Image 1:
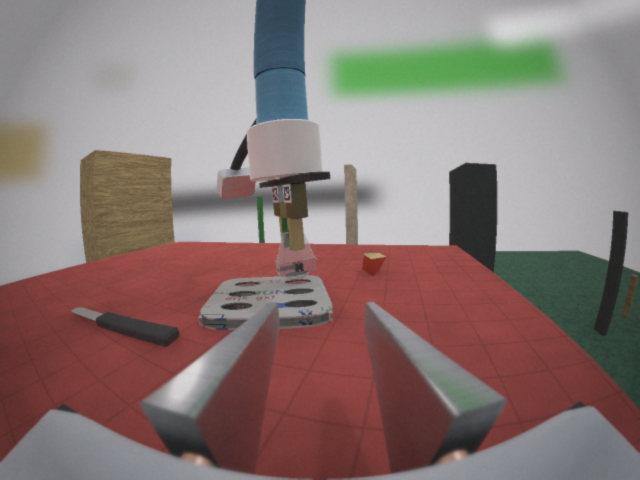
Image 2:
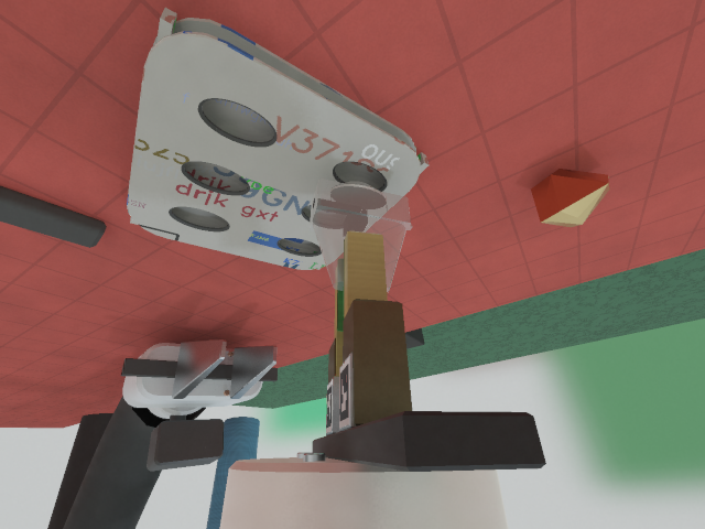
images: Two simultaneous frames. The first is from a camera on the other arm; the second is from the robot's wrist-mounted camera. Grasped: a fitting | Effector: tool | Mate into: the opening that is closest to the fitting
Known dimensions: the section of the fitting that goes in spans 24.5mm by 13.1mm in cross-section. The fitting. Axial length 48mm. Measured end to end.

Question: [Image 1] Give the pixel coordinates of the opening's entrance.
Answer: x=297, y=281
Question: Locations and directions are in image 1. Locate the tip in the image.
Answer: x=297, y=279
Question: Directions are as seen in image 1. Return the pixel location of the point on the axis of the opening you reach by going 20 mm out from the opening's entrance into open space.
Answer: x=296, y=262
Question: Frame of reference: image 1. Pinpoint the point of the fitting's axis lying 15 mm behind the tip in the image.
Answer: x=296, y=265
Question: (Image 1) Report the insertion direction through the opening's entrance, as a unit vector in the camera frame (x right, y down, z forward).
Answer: [0.03, 0.99, 0.14]
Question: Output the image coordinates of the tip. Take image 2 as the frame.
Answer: x=358, y=186
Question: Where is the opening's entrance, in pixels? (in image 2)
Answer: x=360, y=178
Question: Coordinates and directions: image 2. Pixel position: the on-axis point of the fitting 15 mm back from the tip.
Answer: x=359, y=214
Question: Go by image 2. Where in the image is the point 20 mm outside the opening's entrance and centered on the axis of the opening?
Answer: x=365, y=214
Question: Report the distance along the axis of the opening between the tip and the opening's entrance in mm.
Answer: 3 mm
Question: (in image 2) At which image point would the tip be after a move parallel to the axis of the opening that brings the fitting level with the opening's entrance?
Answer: x=358, y=181
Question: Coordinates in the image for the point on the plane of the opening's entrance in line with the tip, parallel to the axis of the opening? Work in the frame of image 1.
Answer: x=297, y=282
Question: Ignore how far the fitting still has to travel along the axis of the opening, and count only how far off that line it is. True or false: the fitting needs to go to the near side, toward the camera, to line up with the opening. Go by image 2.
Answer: True
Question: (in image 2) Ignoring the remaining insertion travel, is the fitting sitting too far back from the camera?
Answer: Yes.
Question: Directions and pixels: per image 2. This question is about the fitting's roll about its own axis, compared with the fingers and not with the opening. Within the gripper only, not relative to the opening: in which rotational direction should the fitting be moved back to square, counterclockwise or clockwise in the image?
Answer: Counterclockwise
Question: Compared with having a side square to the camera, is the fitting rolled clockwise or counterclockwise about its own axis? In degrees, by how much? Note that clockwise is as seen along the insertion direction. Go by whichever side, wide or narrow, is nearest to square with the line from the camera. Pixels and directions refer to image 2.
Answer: 20° clockwise
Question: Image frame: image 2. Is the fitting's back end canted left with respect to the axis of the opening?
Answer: yes
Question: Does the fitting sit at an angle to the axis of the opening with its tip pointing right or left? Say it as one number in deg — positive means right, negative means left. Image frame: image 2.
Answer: 5
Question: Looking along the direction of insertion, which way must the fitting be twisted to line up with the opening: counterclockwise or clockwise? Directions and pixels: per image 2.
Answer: clockwise
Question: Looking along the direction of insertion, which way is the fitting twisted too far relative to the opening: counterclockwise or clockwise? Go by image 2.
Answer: counterclockwise
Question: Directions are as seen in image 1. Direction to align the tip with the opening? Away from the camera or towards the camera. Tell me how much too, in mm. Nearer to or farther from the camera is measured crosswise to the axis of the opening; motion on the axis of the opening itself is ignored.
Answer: 2 mm away
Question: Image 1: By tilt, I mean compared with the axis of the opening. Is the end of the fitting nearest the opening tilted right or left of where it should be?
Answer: right
